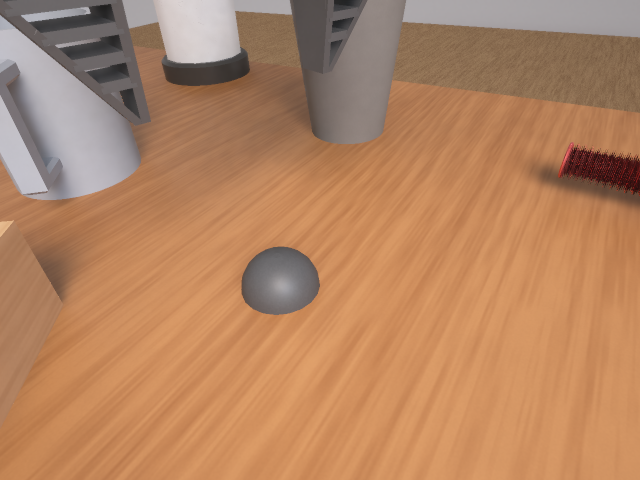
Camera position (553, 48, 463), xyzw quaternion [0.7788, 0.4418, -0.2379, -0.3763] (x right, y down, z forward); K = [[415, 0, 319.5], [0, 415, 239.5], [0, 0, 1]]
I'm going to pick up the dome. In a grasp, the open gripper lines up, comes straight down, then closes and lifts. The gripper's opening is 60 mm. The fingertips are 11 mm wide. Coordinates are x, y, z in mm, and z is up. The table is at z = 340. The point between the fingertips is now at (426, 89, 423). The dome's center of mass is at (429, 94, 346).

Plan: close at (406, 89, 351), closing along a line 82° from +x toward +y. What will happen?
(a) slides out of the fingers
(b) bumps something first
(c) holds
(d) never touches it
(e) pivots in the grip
d
